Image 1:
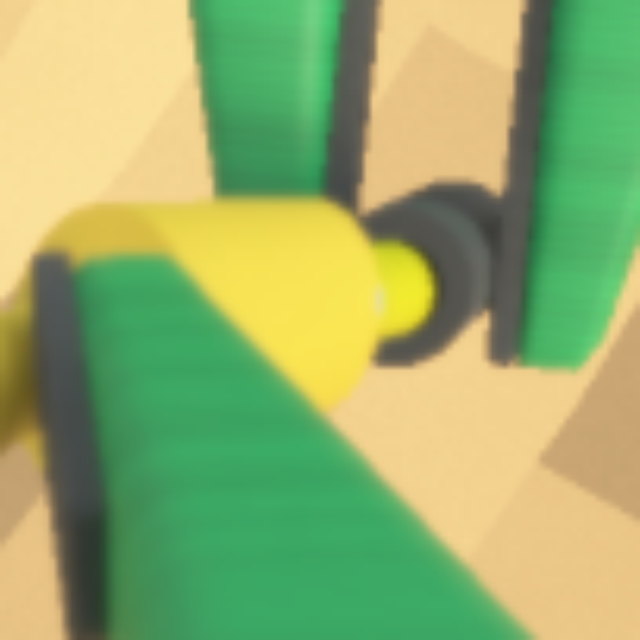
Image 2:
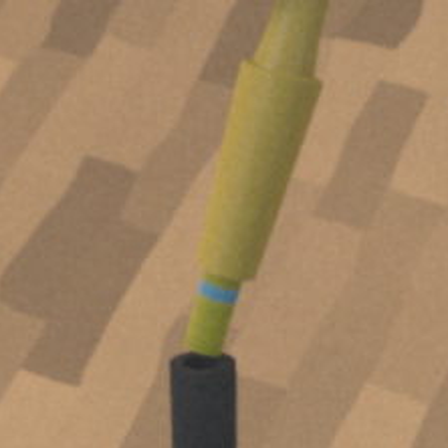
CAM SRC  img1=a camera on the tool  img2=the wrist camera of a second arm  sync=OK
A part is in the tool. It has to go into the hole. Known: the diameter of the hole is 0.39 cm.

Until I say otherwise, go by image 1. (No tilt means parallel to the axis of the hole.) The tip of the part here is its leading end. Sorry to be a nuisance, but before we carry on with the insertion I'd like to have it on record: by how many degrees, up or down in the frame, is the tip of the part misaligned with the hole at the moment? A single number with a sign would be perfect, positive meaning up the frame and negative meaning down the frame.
+2.0°

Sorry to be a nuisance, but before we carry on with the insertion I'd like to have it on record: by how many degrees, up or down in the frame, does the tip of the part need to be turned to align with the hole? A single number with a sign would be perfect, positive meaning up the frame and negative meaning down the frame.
-2.0°

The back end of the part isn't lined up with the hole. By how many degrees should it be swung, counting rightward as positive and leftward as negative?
+17.2°

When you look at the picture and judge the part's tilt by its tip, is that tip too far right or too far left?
The tip is too far right.
